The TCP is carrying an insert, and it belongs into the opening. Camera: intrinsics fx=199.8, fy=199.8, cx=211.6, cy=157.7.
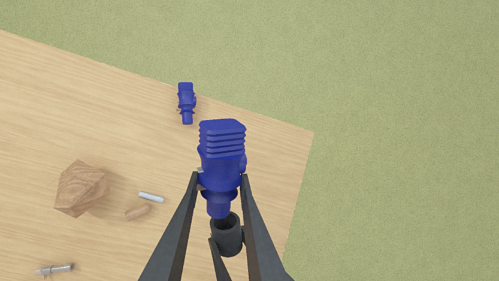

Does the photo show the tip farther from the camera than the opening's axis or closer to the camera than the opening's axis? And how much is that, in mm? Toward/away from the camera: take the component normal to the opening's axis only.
Closer, 1.2 mm

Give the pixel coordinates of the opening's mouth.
x=224, y=220

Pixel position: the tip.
x=218, y=210

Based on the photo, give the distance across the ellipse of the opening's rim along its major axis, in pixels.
24 px

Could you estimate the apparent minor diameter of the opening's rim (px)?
18 px

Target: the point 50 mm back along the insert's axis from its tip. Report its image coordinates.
x=220, y=154

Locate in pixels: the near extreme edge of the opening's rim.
x=226, y=230

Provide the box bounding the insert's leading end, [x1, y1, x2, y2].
[206, 203, 229, 219]

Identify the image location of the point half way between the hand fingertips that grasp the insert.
x=219, y=177

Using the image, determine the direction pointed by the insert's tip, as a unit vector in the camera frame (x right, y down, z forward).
[-0.02, 0.88, 0.47]

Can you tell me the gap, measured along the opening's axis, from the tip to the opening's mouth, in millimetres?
13.0 mm

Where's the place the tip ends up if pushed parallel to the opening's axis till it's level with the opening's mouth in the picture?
x=220, y=222
